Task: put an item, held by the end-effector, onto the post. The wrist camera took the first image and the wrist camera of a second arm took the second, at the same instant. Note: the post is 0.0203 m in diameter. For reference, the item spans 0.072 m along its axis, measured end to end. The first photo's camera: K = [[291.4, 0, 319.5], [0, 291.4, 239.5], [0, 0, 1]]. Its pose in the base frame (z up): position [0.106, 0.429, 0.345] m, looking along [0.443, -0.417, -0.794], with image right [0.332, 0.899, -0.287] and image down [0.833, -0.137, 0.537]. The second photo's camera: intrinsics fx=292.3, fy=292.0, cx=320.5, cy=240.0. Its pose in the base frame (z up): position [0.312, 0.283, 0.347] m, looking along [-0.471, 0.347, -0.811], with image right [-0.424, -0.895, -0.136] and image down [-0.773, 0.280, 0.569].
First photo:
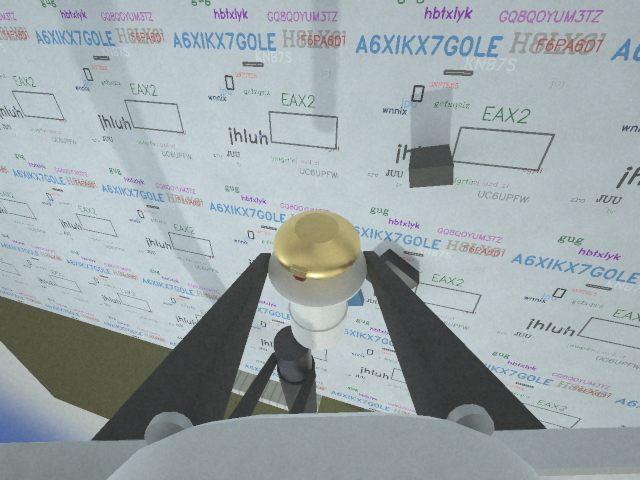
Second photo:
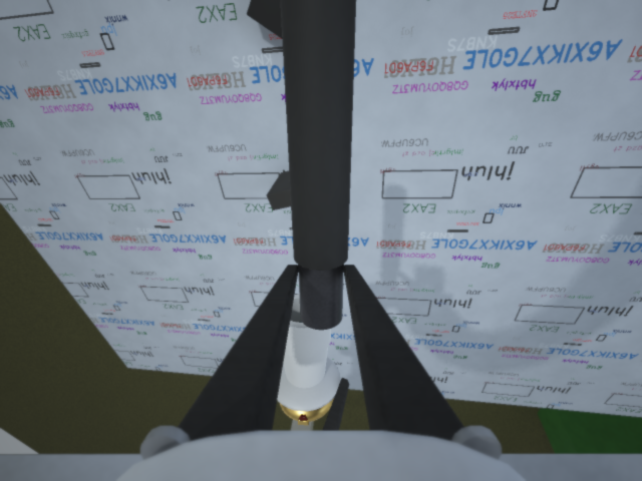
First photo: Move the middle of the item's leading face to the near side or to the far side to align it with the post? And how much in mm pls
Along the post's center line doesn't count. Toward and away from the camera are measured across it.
6 mm to the near side
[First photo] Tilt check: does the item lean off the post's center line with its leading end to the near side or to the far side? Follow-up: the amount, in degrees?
0 deg
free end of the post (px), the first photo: [292, 342]
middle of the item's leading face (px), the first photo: [318, 323]
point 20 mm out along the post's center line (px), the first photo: [289, 324]
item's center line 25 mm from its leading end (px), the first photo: [318, 298]
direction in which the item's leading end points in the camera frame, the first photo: [0.01, 0.70, 0.71]
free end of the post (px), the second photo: [321, 315]
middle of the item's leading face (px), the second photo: [302, 309]
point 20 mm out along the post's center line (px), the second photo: [321, 347]
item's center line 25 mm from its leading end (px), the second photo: [304, 345]
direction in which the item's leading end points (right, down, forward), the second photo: [-0.01, -0.92, -0.40]
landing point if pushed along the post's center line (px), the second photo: [302, 299]
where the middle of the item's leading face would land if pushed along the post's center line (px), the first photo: [318, 329]
